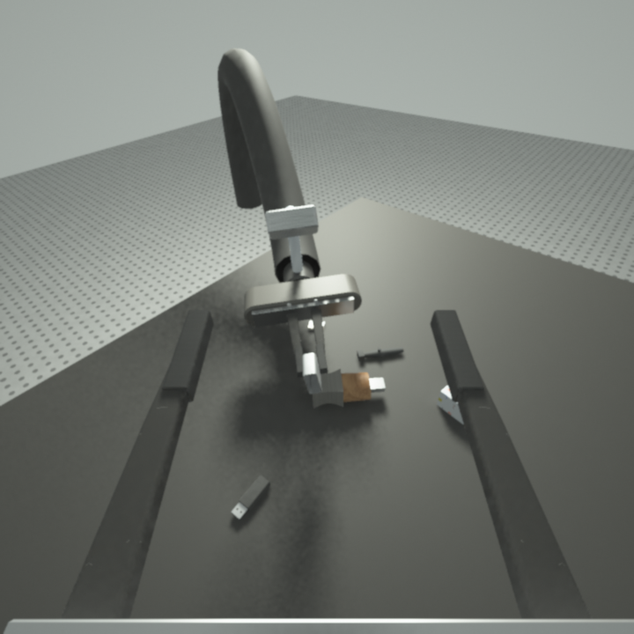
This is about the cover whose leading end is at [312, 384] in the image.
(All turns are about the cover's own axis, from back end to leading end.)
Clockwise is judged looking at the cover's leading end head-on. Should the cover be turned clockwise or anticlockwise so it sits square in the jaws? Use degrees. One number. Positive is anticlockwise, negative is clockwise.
-5

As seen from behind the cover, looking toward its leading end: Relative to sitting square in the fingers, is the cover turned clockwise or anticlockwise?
clockwise

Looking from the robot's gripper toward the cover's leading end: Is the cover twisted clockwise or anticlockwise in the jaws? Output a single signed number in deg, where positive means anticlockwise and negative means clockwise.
-5
